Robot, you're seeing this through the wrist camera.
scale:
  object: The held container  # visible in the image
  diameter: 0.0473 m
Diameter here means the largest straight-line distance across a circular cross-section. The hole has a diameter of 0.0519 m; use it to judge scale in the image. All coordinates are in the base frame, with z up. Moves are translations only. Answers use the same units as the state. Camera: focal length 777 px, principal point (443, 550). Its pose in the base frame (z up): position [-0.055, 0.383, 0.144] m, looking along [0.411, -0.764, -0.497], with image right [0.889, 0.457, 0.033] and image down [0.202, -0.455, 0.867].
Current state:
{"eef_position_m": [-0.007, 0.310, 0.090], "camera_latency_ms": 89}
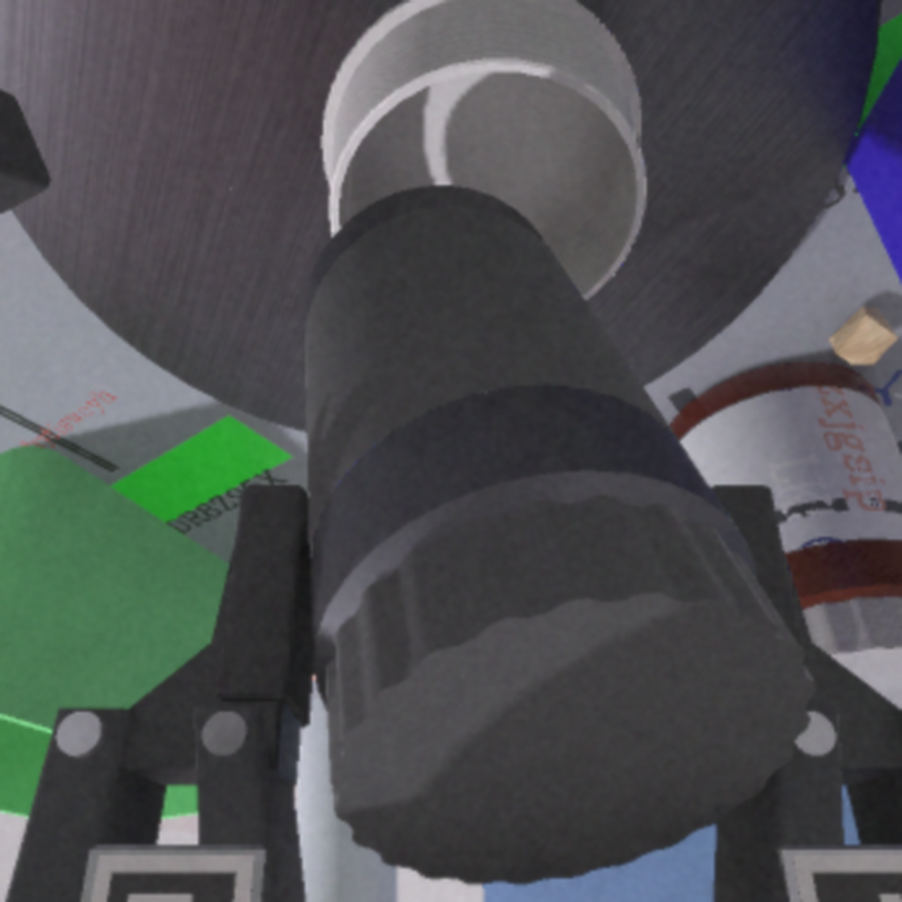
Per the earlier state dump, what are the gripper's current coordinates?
[-0.007, 0.310, 0.090]
